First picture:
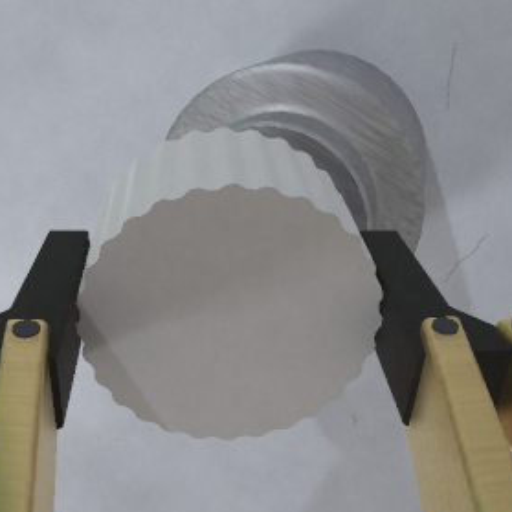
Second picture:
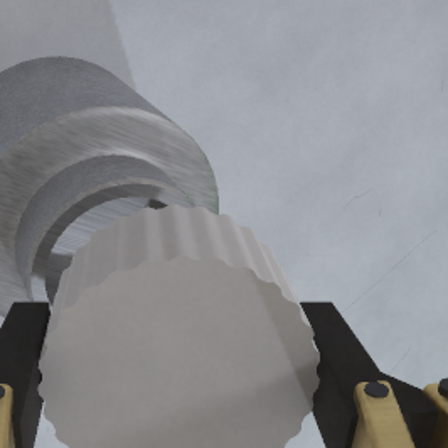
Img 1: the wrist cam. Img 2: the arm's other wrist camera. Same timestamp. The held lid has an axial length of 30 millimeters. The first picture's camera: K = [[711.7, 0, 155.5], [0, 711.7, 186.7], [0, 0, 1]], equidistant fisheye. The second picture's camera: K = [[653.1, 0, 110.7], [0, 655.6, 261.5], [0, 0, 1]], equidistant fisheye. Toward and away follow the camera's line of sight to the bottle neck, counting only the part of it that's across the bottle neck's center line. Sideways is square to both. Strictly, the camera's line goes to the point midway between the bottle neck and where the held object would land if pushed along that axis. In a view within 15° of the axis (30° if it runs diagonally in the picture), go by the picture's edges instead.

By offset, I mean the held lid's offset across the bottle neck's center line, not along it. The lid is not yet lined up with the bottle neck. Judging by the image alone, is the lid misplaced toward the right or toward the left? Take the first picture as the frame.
Toward the left

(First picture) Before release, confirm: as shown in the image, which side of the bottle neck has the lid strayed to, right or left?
Left

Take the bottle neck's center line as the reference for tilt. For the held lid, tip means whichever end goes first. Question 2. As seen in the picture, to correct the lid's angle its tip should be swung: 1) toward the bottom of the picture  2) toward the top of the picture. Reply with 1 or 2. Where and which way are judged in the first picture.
1

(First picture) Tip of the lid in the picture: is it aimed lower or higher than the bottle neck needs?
higher

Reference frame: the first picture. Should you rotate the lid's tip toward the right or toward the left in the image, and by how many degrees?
Toward the right, 20°
